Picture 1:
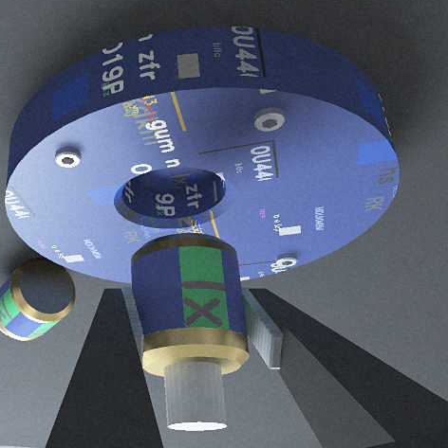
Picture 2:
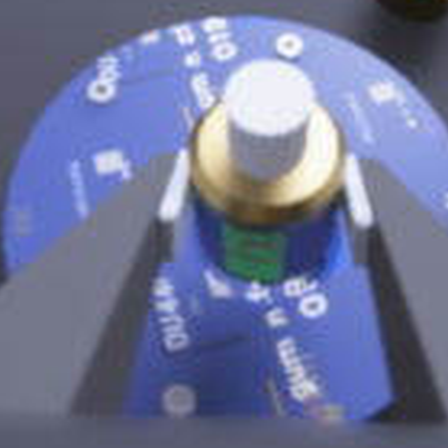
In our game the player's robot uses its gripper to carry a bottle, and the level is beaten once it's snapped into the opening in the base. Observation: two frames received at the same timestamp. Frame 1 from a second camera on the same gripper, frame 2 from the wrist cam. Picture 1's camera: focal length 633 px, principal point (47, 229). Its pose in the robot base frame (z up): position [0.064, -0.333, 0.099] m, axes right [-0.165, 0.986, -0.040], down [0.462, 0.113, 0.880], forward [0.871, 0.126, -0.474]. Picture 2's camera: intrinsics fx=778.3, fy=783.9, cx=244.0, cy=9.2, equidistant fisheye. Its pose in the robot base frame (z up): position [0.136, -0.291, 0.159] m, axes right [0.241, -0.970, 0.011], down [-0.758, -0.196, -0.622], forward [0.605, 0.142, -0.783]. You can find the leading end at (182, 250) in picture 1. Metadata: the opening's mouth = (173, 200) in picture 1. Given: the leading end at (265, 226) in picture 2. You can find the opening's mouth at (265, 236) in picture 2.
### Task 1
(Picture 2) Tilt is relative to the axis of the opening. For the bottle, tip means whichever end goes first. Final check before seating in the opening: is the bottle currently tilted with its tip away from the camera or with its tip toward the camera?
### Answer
It is tilted with its tip 3° toward the camera.
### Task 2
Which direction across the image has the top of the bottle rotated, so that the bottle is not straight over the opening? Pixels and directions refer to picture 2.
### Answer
Left
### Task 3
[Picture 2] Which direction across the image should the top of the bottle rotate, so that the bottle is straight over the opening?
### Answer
Right
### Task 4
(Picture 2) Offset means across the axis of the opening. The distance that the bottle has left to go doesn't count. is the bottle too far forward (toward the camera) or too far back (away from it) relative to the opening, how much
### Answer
too far forward, 5 mm
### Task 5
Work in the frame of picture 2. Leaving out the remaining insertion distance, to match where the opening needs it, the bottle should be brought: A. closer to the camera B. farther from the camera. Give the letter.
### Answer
B
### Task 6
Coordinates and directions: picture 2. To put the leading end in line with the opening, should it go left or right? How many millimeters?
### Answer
0 mm
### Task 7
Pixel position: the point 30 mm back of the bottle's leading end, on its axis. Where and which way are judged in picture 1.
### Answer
(193, 381)
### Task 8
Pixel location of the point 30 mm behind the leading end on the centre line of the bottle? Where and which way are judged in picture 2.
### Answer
(268, 133)
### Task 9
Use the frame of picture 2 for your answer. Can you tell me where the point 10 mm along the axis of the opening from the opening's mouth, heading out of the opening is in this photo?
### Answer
(267, 216)
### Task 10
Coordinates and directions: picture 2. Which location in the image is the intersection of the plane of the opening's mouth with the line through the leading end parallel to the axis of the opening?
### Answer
(262, 258)
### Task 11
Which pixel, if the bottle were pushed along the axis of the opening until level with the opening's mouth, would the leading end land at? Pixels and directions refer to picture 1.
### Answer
(178, 191)
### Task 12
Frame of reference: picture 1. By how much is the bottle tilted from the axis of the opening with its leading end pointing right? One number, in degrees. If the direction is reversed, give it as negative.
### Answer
-1
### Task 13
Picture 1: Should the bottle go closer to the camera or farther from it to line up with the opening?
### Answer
Farther
